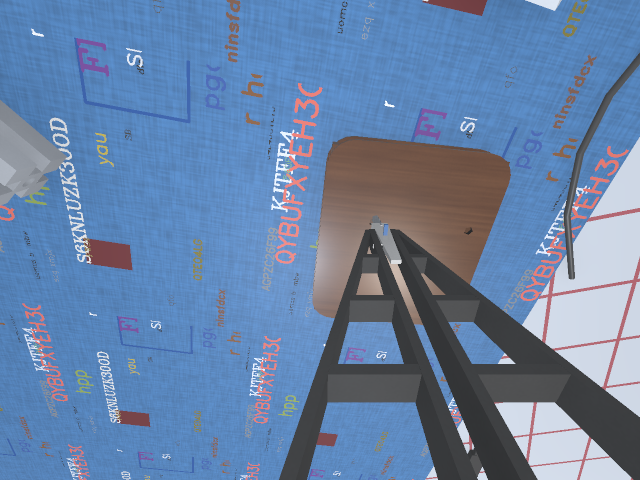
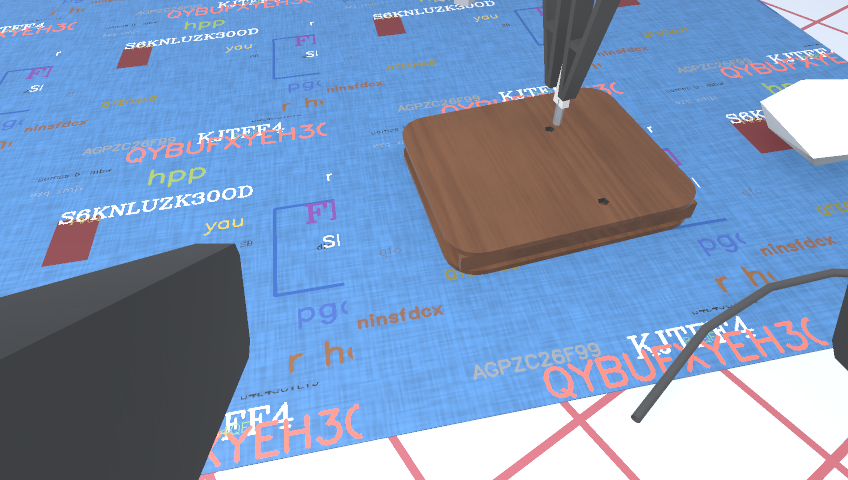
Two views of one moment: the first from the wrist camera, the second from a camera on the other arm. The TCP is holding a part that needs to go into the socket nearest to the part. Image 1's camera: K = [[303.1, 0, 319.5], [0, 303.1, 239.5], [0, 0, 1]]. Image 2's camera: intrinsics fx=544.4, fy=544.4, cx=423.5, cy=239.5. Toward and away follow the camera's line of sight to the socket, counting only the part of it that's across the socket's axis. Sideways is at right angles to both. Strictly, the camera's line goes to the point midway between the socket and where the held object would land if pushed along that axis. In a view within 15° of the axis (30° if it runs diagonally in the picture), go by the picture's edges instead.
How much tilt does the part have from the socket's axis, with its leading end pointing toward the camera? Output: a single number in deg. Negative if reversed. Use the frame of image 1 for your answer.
-1.5
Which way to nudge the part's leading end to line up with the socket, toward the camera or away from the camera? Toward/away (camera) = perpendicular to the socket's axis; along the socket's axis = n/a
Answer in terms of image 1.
Away
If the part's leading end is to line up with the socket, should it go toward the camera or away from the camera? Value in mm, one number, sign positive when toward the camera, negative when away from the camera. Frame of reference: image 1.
-2.8
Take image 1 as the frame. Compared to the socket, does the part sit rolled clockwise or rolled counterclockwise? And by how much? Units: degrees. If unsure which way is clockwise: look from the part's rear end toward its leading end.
Hard to tell from this view: probably between 0.0 degrees and 36.0 degrees counterclockwise. I'd look again from closer, or from another side.
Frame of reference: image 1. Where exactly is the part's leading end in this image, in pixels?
(375, 218)
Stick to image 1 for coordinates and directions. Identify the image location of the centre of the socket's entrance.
(373, 222)
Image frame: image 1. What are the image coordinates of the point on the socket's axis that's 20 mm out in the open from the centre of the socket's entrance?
(380, 238)
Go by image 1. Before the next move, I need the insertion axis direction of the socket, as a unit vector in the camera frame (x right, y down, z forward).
[0.00, -0.45, 0.89]
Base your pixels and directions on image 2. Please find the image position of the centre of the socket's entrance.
(549, 129)
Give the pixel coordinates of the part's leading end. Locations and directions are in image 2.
(556, 123)
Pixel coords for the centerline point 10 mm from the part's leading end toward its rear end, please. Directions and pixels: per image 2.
(560, 105)
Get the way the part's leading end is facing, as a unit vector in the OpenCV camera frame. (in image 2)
[0.00, 0.69, 0.73]
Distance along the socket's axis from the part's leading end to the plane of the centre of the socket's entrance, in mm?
2.5 mm
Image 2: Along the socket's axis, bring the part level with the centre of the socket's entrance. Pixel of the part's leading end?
(555, 127)
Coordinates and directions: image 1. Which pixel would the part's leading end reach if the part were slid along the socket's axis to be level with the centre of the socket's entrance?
(374, 216)
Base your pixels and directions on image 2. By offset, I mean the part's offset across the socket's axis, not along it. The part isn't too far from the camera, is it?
Yes, it is.
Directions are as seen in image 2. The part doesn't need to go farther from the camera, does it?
No, it doesn't.
